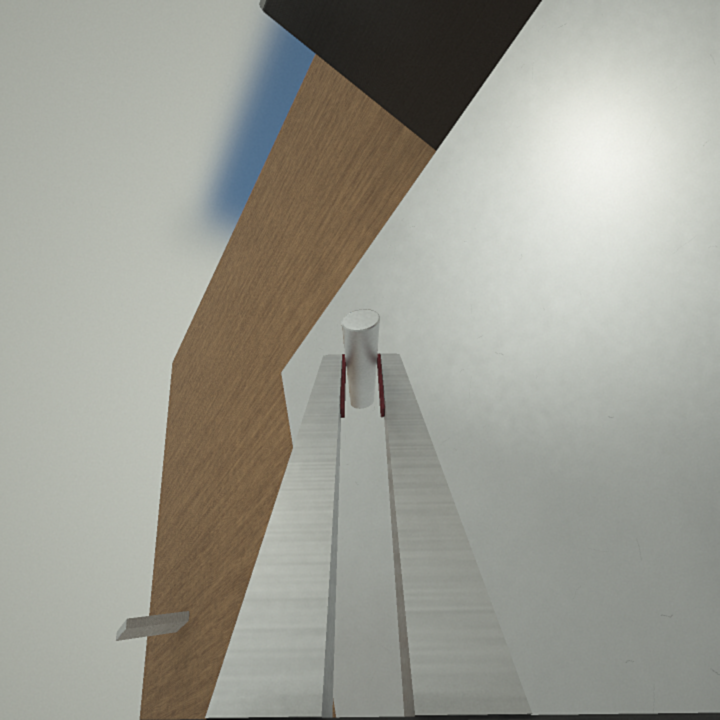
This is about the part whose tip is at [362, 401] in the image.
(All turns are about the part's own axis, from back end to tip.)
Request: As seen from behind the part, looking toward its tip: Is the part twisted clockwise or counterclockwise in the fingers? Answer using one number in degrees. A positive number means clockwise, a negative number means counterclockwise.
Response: -13

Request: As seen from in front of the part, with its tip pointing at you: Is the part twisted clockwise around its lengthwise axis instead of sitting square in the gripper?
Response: yes
